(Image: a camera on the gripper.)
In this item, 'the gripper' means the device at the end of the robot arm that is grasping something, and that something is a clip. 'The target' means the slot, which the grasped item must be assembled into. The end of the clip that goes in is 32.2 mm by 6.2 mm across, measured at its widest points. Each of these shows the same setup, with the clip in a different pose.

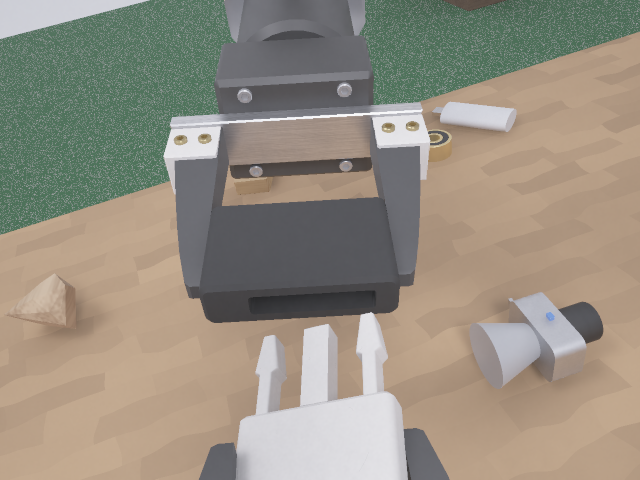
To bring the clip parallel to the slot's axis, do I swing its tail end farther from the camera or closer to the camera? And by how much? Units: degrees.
closer, 2°
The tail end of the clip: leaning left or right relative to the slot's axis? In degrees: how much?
left, 3°
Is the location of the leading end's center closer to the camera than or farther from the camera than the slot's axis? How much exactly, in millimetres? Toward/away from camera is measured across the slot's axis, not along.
farther, 1.9 mm
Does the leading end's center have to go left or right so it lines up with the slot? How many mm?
left, 1.8 mm
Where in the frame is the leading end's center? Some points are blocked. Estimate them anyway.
(321,332)
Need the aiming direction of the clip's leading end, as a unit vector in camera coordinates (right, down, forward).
[0.02, -0.71, 0.70]

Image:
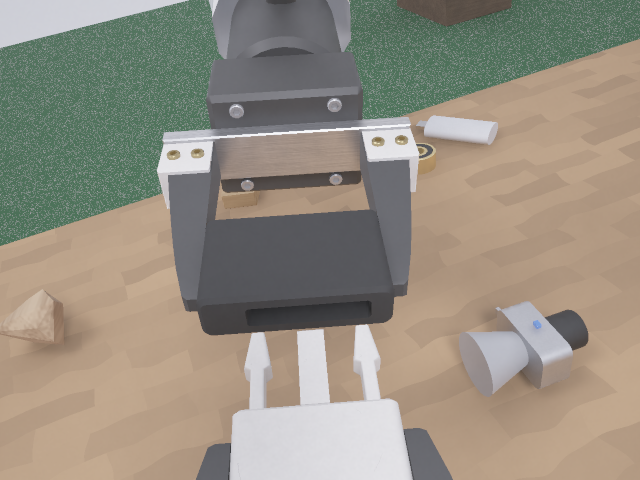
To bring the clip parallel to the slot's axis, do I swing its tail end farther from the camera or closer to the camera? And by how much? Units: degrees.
0°
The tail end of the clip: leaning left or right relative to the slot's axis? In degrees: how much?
0°
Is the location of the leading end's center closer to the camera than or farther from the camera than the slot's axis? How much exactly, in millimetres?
0.0 mm
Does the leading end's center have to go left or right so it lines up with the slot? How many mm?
0.0 mm
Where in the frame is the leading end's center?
(310,336)
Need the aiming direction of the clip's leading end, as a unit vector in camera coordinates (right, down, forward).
[-0.07, -0.66, 0.75]

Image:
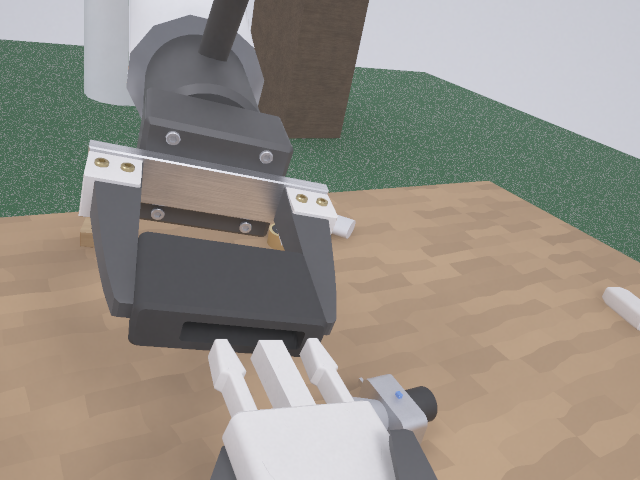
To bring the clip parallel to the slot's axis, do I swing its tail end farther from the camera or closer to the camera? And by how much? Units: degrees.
closer, 5°
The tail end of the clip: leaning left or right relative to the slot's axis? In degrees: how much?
right, 12°
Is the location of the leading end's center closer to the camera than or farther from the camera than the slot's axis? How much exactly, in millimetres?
closer, 3.3 mm
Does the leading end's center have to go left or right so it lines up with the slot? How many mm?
left, 4.7 mm
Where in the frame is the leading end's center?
(265,347)
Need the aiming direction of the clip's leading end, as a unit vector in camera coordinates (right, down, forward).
[-0.42, -0.58, 0.70]

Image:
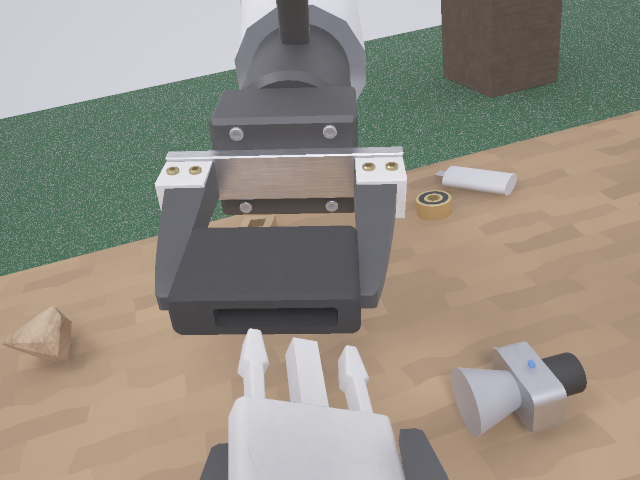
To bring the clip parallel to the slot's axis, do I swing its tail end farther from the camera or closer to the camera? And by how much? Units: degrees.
farther, 1°
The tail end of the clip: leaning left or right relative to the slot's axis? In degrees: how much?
right, 9°
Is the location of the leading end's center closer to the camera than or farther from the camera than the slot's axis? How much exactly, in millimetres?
farther, 1.4 mm
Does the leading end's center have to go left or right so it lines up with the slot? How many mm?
left, 7.2 mm
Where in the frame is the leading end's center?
(300,346)
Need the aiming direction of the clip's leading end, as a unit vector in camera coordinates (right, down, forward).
[-0.13, -0.57, 0.81]

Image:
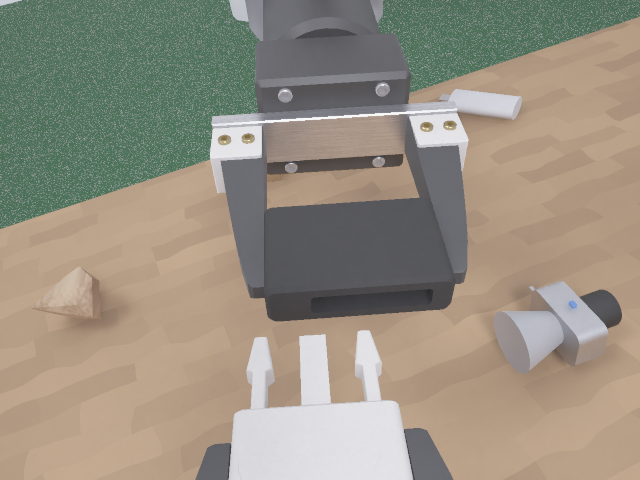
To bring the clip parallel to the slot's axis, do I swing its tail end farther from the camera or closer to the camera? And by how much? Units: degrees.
farther, 8°
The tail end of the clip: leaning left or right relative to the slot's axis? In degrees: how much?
0°
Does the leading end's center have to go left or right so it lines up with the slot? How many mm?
right, 16.6 mm
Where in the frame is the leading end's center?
(312,342)
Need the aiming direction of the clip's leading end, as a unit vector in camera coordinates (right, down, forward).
[-0.05, -0.61, 0.79]

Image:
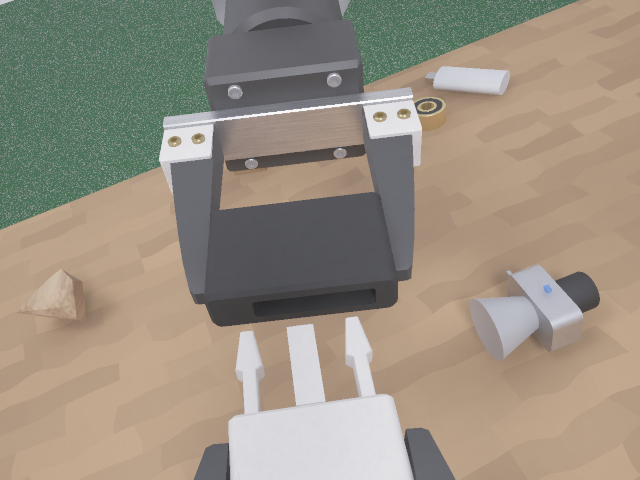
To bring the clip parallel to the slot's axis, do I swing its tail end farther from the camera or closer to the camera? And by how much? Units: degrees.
0°
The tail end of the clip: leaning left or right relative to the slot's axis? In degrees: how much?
right, 4°
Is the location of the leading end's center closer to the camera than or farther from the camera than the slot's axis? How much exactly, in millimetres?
closer, 3.6 mm
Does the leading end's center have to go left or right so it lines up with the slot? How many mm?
right, 4.2 mm
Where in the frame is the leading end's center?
(300,331)
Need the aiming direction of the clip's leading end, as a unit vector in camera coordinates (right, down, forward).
[-0.14, -0.72, 0.68]
